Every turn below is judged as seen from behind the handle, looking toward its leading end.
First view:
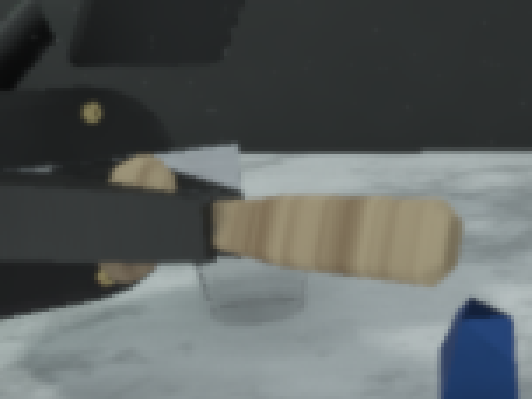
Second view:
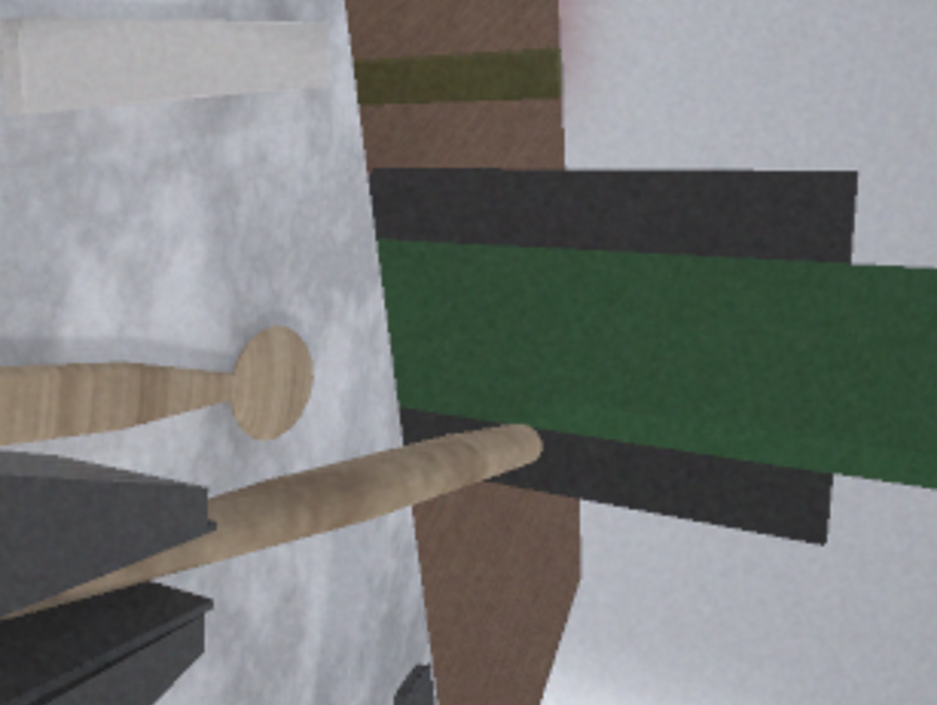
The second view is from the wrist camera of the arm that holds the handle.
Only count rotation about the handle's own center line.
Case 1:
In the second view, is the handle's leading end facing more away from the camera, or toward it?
Away
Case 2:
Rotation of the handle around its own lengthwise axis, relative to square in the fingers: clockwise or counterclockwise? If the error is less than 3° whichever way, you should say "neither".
Counterclockwise
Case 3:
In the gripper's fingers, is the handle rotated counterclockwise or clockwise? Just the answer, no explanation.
Counterclockwise
